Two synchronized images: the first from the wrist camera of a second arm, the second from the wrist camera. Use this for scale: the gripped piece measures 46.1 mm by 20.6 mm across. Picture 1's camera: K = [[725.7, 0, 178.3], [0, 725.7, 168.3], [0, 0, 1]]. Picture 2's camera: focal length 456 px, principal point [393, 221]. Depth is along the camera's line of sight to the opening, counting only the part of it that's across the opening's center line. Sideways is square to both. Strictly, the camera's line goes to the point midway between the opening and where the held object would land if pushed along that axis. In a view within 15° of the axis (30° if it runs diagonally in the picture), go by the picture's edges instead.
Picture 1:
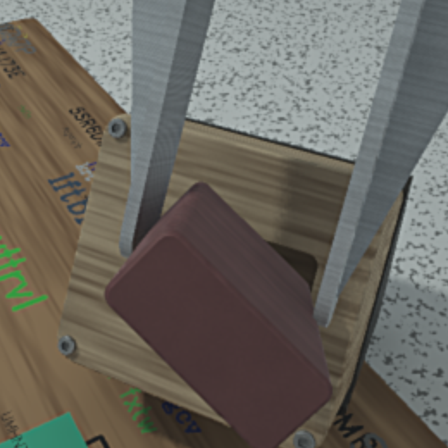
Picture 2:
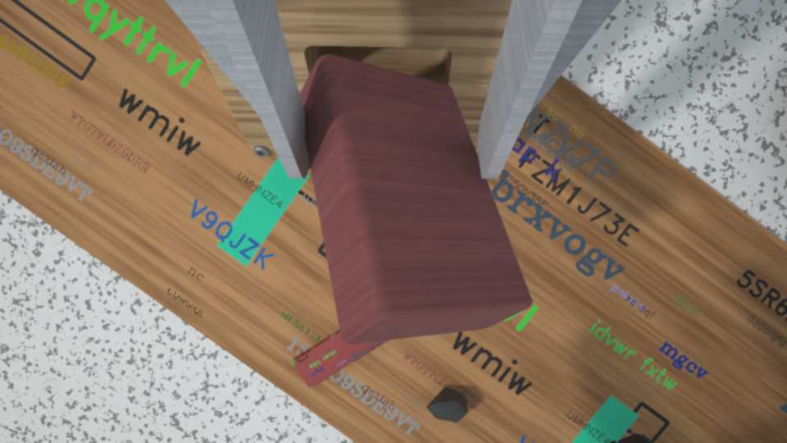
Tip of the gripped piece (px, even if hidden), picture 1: [232, 257]
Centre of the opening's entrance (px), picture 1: [239, 267]
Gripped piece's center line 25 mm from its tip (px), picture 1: [228, 279]
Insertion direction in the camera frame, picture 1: [0.36, -0.02, 0.93]
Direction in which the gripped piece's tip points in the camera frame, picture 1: [0.11, -0.11, 0.99]
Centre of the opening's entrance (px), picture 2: [378, 72]
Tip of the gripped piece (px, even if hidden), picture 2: [377, 93]
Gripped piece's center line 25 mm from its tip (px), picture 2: [396, 160]
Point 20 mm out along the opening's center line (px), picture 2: [375, 120]
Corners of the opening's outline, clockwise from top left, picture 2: [301, 45], [453, 47], [447, 96], [313, 93]
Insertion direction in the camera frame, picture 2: [0.04, -0.89, 0.46]
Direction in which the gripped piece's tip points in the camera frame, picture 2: [-0.23, -0.88, 0.43]
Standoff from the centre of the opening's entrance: 0.0141 m
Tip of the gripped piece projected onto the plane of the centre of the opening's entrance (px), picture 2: [380, 59]
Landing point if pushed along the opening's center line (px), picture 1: [245, 250]
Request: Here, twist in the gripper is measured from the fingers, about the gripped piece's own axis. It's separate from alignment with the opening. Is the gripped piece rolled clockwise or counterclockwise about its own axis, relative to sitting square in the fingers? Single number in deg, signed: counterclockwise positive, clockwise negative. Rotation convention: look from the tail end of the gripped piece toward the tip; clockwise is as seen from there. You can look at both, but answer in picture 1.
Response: -30
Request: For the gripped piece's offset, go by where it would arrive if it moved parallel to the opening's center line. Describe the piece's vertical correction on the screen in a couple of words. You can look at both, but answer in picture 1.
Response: Move it down
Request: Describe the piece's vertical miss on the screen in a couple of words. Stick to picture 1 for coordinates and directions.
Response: Too far up
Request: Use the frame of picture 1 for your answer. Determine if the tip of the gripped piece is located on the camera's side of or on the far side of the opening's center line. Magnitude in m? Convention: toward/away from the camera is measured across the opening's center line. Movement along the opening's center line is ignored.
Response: 0.0043 m to the camera's side
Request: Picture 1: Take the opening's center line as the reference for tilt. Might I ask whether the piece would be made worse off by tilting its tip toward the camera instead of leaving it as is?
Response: No
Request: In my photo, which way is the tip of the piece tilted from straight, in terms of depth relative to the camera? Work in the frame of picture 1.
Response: Away from the camera
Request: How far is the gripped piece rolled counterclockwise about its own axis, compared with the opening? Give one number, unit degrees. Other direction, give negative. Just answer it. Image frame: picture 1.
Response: -31
